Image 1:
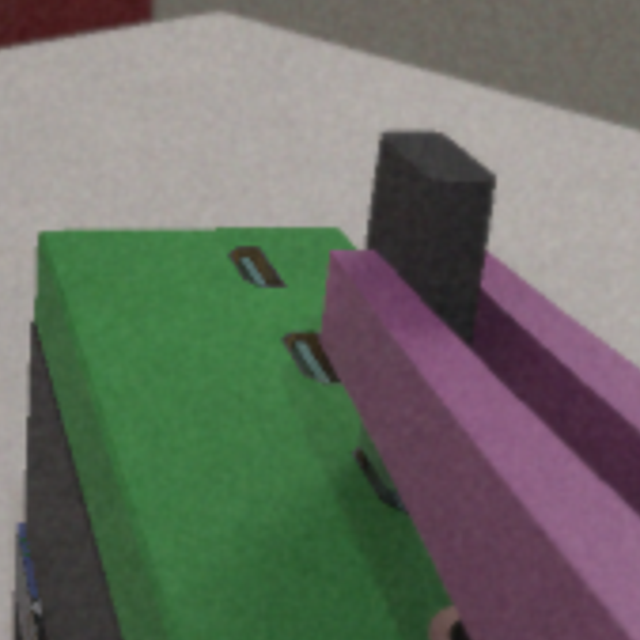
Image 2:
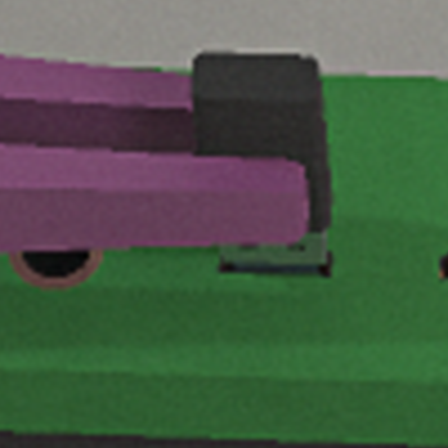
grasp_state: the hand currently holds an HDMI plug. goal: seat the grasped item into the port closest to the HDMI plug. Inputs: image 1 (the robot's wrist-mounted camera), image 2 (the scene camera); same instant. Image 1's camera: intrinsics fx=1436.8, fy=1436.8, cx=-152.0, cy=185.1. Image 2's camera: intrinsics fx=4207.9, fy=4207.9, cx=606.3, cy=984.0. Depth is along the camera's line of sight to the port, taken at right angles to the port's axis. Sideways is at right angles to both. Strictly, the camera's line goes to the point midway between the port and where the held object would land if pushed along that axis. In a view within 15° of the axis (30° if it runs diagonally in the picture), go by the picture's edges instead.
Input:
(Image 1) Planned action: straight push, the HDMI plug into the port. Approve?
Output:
Yes. It's lined up and straight, so guide it straight in.
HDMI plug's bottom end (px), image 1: (391, 466)
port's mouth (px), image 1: (391, 476)
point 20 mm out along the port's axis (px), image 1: (413, 318)
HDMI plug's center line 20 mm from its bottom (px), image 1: (414, 306)
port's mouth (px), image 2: (276, 257)
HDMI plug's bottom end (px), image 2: (275, 250)
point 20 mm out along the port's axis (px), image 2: (265, 167)
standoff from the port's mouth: 1.4 mm
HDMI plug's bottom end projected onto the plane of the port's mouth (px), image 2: (276, 256)
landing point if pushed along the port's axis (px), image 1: (390, 477)
